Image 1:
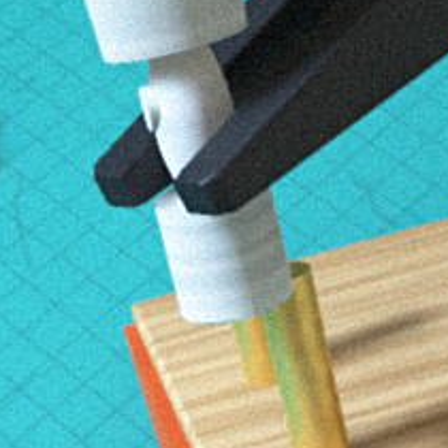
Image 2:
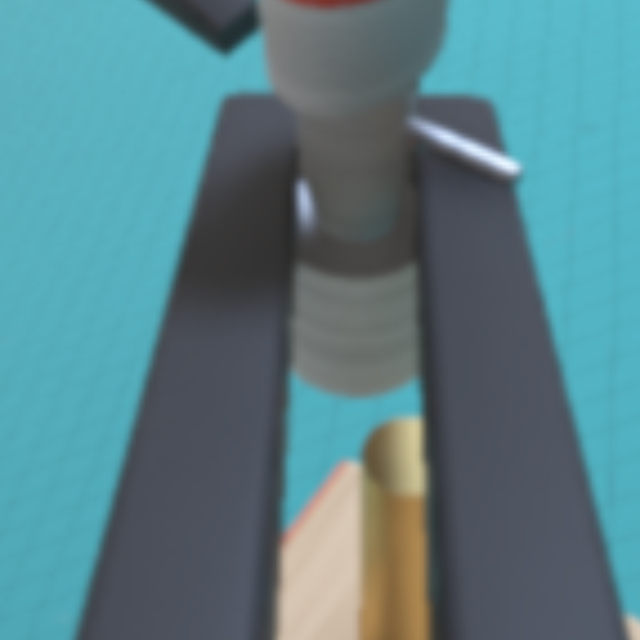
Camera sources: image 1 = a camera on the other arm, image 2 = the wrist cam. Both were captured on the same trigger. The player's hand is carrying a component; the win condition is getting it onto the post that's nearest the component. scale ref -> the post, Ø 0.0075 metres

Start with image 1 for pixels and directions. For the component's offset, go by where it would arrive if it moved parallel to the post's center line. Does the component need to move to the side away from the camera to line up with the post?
Yes
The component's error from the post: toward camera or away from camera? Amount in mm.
Toward camera, 11 mm.
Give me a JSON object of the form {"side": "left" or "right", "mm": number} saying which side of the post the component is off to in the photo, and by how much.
{"side": "left", "mm": 6}
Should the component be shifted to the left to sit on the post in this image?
No
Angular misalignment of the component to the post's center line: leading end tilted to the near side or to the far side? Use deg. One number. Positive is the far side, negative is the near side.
+1
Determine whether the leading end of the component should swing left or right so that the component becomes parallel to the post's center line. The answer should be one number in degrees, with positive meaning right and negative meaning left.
0
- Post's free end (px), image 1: (281, 272)
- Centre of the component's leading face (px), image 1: (238, 301)
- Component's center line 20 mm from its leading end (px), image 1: (200, 146)
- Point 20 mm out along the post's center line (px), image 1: (248, 123)
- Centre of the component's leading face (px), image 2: (356, 333)
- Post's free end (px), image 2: (407, 455)
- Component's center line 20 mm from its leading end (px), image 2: (357, 164)
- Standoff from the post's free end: 1 mm
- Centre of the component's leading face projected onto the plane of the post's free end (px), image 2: (356, 342)
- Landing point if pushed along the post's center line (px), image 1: (239, 309)
